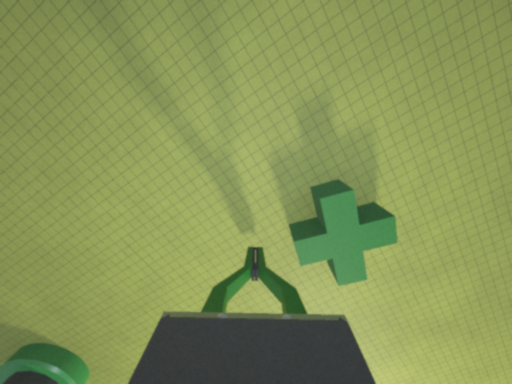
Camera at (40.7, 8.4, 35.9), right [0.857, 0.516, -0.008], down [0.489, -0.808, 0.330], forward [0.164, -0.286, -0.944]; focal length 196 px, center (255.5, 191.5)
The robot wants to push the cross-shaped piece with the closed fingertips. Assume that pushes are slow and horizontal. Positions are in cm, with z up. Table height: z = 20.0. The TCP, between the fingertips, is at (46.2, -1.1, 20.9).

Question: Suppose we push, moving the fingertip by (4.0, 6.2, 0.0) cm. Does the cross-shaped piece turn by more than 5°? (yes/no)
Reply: yes

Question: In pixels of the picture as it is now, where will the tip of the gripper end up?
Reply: (333, 220)

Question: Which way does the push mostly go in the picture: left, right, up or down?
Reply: right

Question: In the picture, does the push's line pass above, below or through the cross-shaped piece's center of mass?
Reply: Above it
